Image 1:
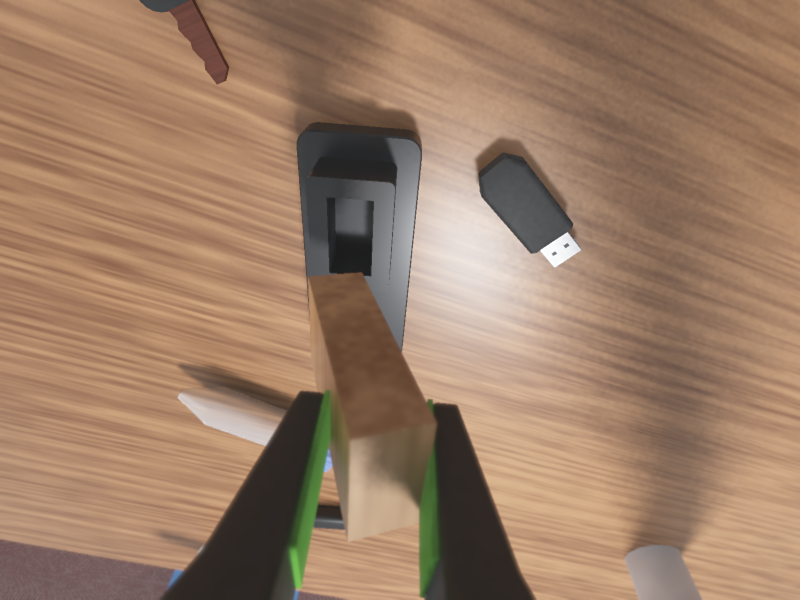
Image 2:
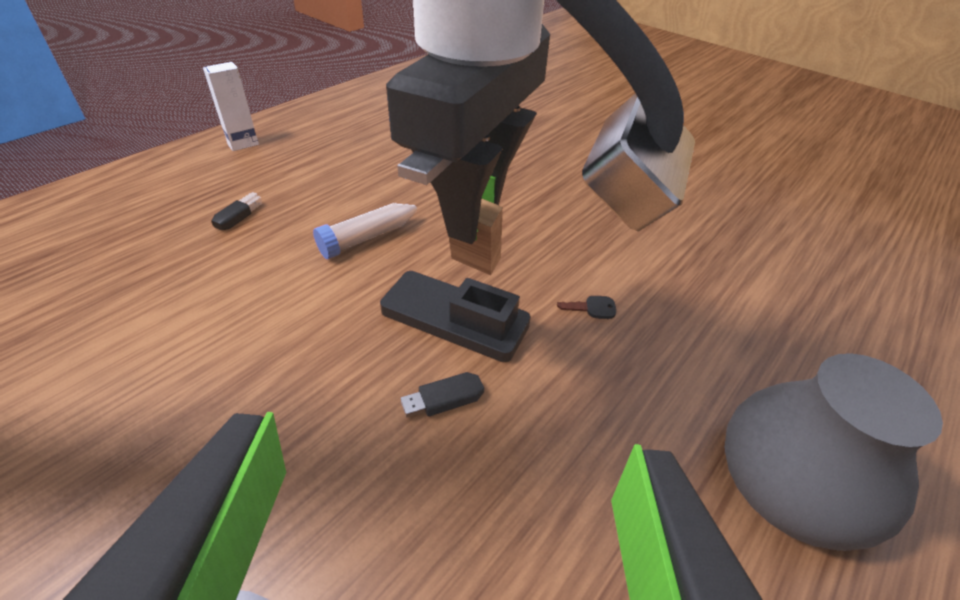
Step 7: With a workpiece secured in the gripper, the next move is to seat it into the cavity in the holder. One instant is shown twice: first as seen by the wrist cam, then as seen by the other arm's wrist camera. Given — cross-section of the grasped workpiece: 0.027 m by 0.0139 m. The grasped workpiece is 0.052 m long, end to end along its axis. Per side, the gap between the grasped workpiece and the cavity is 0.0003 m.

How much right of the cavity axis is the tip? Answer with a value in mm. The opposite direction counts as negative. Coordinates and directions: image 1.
1.7
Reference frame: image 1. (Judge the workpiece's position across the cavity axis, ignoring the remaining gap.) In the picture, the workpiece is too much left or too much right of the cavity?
Too much right
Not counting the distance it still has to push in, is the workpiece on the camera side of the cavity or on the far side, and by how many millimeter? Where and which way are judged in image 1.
On the far side, 7.3 mm.
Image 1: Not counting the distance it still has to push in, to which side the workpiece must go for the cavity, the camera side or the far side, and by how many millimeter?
To the camera side, 7.3 mm.
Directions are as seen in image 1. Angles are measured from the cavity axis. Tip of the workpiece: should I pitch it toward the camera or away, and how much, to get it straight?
Toward, 10°
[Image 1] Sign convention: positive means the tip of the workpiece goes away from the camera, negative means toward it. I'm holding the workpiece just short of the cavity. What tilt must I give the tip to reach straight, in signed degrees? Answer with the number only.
-10
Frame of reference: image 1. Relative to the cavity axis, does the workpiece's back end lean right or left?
Right
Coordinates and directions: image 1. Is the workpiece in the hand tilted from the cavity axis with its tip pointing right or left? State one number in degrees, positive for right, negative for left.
-17
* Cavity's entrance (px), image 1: (350, 239)
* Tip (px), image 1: (335, 318)
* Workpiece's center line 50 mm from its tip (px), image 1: (385, 476)
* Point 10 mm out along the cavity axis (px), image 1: (346, 254)
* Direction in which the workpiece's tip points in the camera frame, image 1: [-0.30, -0.50, 0.81]
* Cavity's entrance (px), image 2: (484, 298)
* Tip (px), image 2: (476, 258)
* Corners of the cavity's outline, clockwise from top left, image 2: (470, 285), (508, 298), (499, 312), (460, 298)
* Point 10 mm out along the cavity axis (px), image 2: (485, 287)
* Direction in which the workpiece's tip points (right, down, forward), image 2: [0.02, 0.44, 0.90]
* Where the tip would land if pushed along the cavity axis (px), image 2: (474, 295)
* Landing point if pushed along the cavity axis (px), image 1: (350, 259)
